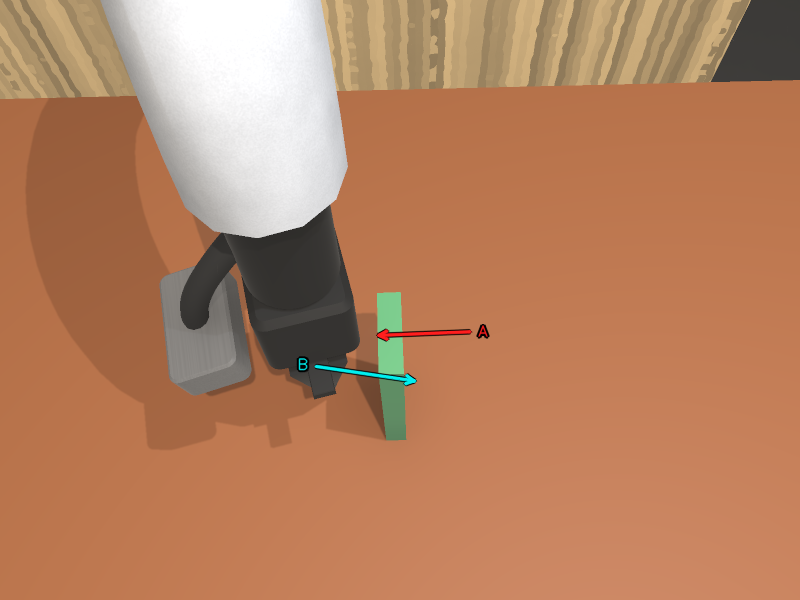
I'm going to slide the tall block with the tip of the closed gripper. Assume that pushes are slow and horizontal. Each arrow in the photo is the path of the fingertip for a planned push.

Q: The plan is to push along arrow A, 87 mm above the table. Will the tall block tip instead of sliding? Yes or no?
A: Yes
